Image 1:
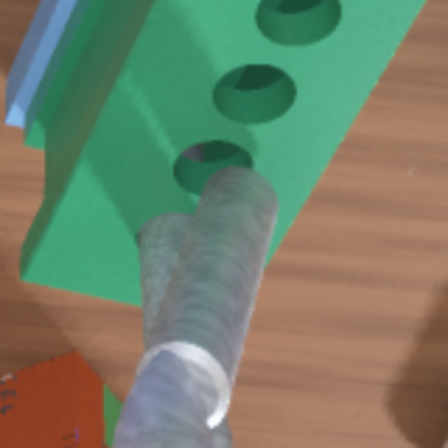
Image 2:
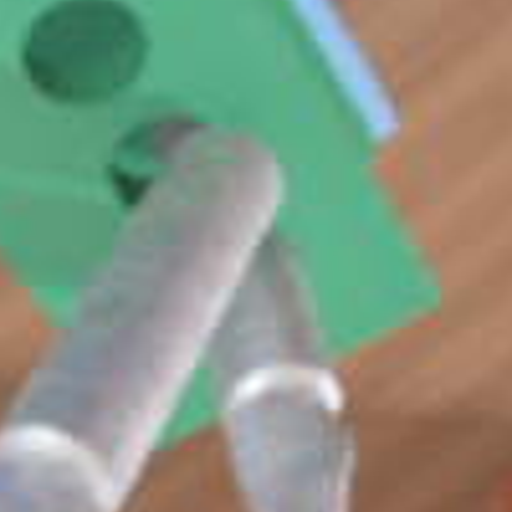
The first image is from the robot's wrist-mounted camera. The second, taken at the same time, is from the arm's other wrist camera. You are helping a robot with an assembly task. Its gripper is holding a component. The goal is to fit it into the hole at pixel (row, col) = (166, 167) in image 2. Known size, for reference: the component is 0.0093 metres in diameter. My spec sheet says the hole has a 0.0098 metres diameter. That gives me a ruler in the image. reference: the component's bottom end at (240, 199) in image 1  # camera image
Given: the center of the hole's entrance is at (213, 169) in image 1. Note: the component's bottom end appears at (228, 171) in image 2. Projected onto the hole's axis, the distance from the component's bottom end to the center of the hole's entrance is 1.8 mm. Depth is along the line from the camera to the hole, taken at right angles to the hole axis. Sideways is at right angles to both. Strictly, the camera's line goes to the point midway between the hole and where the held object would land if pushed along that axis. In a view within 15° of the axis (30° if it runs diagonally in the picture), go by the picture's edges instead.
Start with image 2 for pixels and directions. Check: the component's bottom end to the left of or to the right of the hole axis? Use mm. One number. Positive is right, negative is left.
4.5

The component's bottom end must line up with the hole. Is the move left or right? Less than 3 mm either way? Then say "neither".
left

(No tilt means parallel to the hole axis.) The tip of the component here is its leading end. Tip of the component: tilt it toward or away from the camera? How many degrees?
Toward, 11°

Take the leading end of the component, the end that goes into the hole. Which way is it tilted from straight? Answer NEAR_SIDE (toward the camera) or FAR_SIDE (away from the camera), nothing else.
FAR_SIDE

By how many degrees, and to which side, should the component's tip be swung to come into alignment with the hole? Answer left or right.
25 degrees, left
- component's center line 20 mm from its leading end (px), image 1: (214, 283)
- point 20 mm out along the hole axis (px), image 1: (229, 312)
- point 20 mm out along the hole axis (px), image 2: (210, 327)
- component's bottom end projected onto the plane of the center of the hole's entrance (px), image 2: (224, 158)
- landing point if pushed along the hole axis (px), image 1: (239, 187)

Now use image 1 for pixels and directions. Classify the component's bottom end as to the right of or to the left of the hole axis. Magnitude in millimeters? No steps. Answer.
2.9 mm right
